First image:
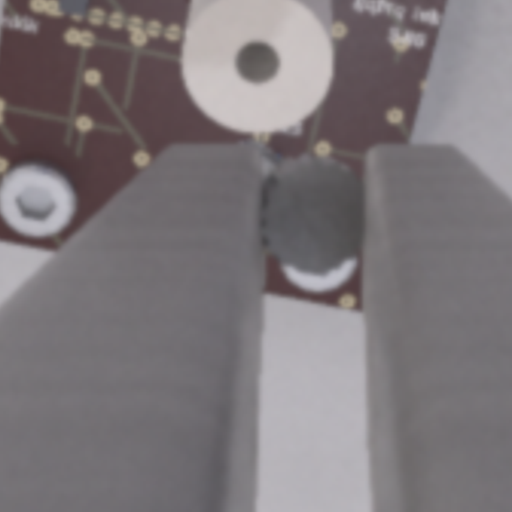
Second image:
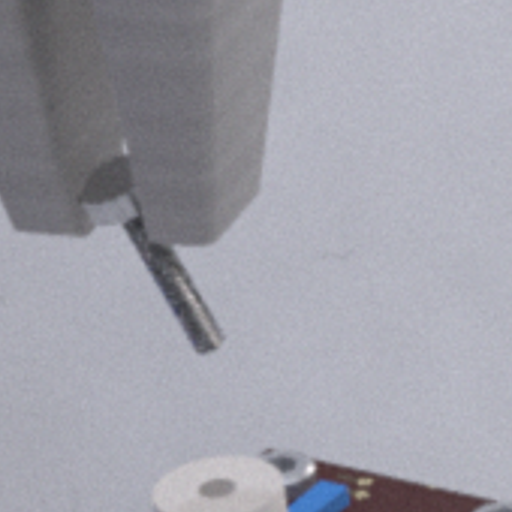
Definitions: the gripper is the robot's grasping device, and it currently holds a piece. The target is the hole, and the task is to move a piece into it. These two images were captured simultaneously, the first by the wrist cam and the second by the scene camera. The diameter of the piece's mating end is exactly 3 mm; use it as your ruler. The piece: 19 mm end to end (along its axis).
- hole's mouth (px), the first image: (257, 62)
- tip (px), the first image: (249, 159)
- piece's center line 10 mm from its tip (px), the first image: (282, 188)
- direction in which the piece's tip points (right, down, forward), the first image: [-0.27, -0.22, 0.94]
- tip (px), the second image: (210, 344)
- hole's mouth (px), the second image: (217, 488)
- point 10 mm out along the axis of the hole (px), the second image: (203, 390)
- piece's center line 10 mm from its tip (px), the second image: (160, 259)
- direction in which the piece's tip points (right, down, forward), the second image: [0.38, 0.75, 0.54]
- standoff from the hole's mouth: 13 mm
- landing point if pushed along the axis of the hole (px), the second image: (229, 475)
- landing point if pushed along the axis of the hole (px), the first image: (255, 90)
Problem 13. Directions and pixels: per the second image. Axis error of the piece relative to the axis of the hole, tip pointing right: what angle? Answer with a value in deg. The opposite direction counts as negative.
18.7
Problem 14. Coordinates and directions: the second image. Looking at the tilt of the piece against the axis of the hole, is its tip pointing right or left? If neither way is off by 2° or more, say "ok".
right
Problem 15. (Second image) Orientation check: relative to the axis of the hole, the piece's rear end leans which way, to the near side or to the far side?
near side
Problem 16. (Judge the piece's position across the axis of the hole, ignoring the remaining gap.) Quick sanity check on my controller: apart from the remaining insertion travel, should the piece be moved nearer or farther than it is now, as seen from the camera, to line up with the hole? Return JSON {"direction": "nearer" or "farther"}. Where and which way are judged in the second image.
{"direction": "nearer"}
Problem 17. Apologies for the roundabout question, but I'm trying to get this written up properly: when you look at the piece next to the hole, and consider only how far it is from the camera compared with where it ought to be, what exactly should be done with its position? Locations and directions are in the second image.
Move it closer to the camera
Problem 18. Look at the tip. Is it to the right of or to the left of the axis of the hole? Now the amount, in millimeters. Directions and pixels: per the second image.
1 mm right
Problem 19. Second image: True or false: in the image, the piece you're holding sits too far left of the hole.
False
